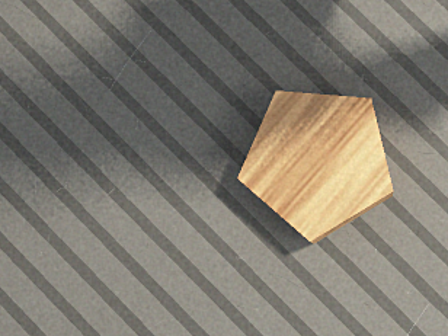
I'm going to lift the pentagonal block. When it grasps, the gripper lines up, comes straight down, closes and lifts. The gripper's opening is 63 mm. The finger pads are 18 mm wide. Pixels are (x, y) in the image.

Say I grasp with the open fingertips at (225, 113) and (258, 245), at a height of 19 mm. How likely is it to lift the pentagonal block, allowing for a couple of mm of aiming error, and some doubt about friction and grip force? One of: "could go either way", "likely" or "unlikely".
unlikely
